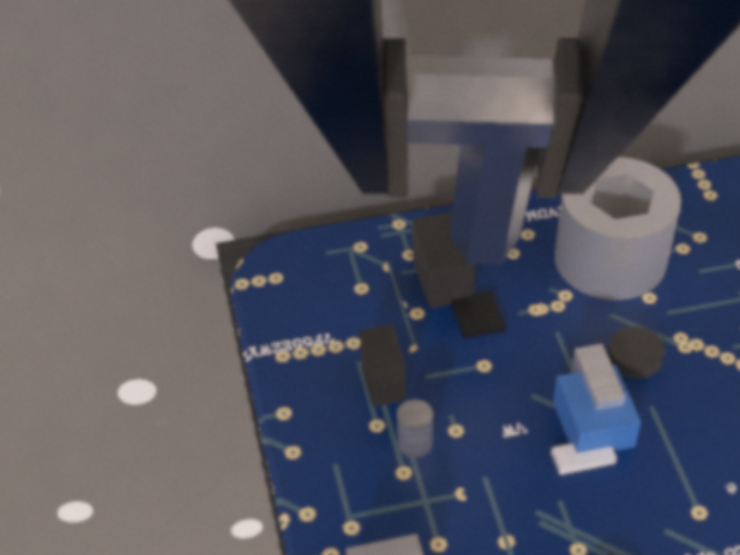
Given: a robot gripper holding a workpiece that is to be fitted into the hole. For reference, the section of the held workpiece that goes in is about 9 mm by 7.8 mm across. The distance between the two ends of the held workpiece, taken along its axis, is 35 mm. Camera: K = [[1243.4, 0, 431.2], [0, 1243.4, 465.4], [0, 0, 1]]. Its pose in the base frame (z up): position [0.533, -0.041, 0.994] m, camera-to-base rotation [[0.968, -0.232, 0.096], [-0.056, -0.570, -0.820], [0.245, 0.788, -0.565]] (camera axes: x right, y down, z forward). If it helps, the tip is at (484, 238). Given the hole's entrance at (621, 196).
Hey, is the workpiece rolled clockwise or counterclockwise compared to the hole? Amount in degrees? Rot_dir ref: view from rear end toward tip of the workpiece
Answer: 14° clockwise
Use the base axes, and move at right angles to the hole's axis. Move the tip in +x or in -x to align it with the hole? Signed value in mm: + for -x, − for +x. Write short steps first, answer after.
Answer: Move right ≈ 17.4 mm, along [0.92, -0.06, 0.38]
Move away from the camera ≈ 13.2 mm, along [0.38, -0.03, -0.93]
x: 17.4 × 0.92 + 13.2 × 0.38 = 21.0 mm
Answer: -21.0
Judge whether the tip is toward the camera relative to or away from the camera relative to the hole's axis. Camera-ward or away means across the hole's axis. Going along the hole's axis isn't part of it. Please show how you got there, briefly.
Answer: Tip at (484, 238), hole at (621, 196)
Gap along the axis ≈ 2.2 mm
Pushed straight in, it lands at (483, 250)
Its miss has a component of 68.5 px toward the camera
Scale that way ≈ 5.21 px/mm
Offset = 68.5 / 5.21 = 13.1 mm
Answer: toward
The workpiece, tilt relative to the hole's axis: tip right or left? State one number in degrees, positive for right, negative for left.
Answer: -4
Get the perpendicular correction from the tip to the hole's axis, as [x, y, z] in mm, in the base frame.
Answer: [21.0, -1.4, -5.6]
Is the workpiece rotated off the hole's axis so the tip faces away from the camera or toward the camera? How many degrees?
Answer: 18° away
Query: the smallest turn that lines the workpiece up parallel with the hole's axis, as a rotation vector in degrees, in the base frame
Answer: [-18, 1, -3]
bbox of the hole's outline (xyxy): [589, 174, 653, 218]
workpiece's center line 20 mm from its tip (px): (498, 155)
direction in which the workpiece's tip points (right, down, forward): [-0.04, 0.30, 0.95]
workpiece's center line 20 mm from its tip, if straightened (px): (491, 112)
